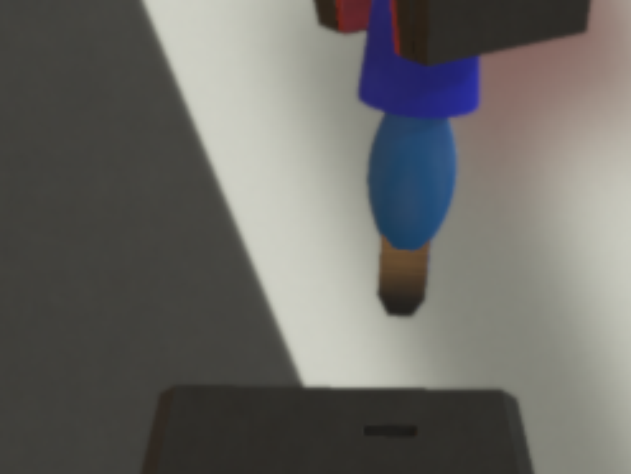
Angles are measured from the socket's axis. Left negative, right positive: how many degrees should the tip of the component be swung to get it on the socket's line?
3°

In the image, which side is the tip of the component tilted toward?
Left

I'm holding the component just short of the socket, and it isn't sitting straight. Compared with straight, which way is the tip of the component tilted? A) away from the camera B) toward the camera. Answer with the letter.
A

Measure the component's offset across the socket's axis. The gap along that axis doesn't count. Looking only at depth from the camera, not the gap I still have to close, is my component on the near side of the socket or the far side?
It's on the far side.
